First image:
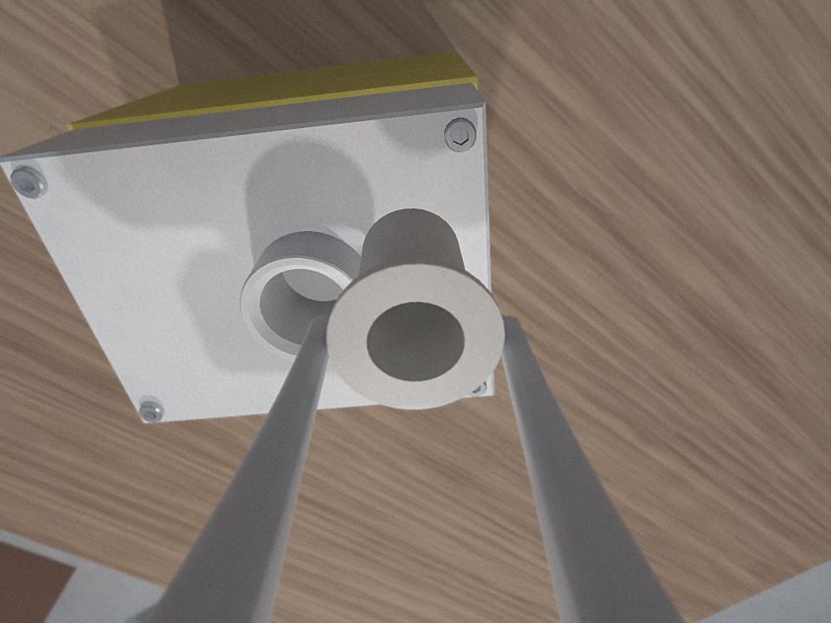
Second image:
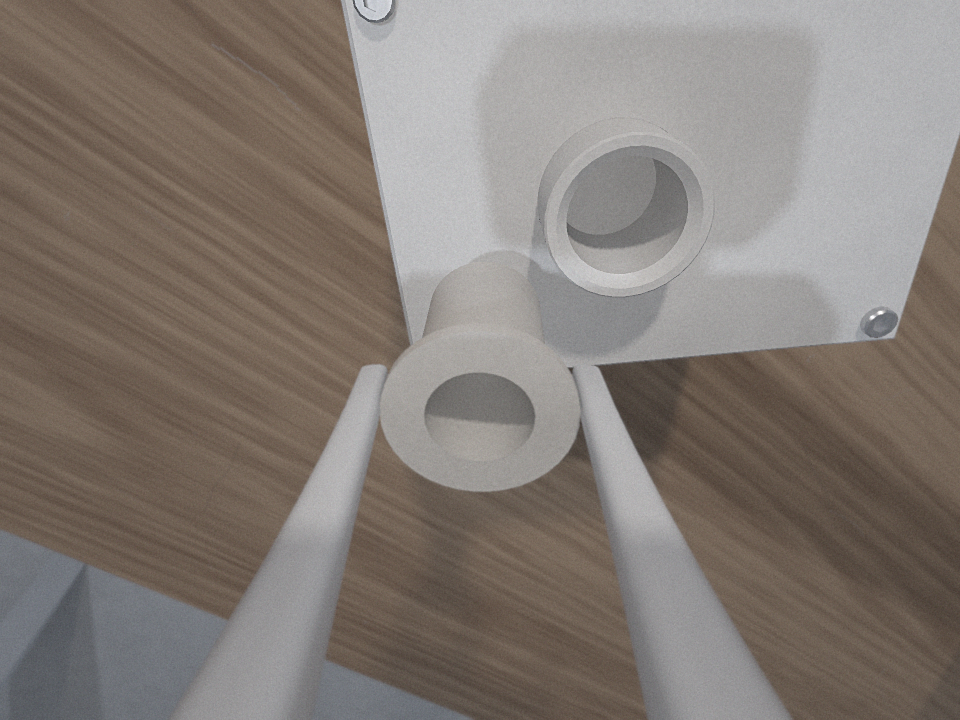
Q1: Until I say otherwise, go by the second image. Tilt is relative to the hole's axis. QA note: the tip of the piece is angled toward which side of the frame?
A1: Right

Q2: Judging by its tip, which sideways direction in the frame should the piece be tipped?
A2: Left

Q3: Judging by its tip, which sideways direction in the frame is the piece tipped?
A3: Right

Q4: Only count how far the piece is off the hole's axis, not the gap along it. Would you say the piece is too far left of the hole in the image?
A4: Yes

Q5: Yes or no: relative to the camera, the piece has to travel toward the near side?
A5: Yes
